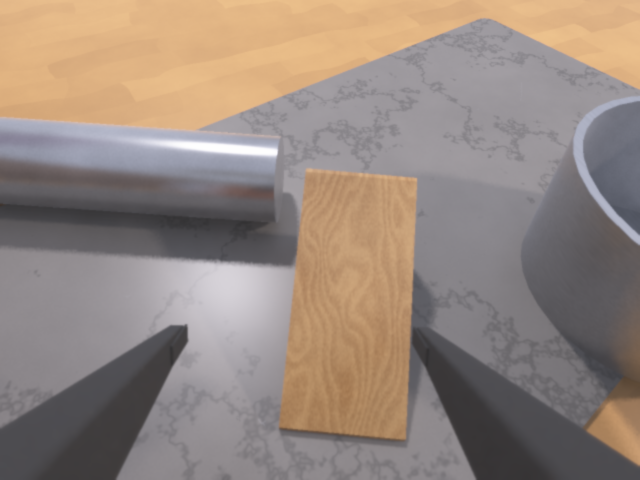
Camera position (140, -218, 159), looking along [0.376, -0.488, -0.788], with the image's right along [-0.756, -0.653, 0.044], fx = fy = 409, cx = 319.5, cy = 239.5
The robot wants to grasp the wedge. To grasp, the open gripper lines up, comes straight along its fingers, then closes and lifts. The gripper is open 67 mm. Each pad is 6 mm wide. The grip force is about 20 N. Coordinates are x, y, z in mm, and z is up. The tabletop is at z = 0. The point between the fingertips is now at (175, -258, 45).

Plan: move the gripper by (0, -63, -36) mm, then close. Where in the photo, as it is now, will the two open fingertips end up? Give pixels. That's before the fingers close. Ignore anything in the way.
(320, 269) and (470, 272)

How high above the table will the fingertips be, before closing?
10 mm

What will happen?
A finger hits the wedge on the way in.
